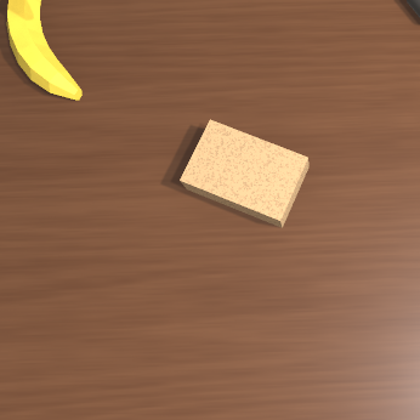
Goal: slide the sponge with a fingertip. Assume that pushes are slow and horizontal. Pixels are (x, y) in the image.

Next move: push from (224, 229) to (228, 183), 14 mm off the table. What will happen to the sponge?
It slides, and turns clockwise by about 30° (seen from above).
